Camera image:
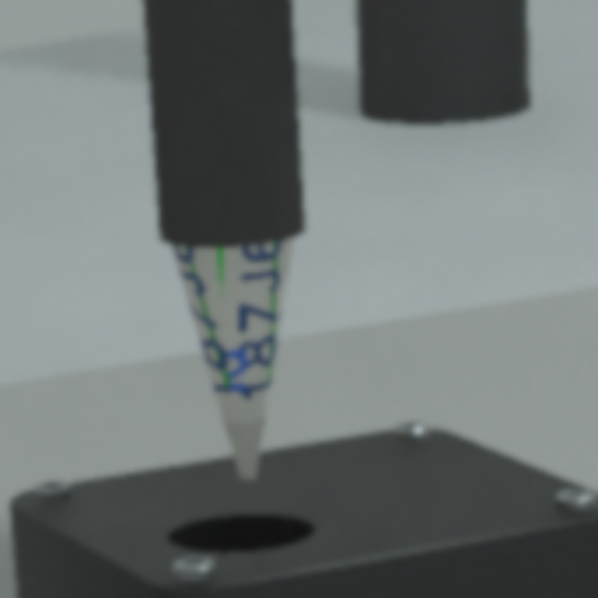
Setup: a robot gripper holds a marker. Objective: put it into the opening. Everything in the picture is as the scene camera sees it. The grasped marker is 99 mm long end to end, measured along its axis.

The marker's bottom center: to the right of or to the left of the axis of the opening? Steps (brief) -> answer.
Bottom at [248, 478], opening at [241, 533]
Gap along the axis ≈ 6.1 mm
Pushed straight in, it lands at [251, 528]
Its miss has a component of 9.9 px to the right
Scale that way ≈ 8.68 px/mm
Offset = 9.9 / 8.68 = 1.1 mm
=> right
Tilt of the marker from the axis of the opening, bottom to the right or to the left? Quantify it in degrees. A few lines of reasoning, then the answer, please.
Bottom at [248, 478]
50 mm back along its center line: [220, 42]
If it were straight, that would be at [222, 42]
The difference has a component of 2.1 px to the left
At about 9.0 px/mm, that's 2.1 / 9.0 = 0.2 mm
Its top leans asin(0.2 / 50) = 0° that way
=> 0°
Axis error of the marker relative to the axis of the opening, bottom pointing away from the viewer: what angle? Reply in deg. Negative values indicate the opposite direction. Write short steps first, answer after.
If it were straight, the marker would be seen about 76° from end-on
It's seen about 76° from end-on
Its top leans 76 - 76 = 0°
=> 0
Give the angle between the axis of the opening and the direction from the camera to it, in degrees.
75
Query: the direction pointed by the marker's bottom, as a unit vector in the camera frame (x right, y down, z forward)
[0.05, 0.96, 0.29]
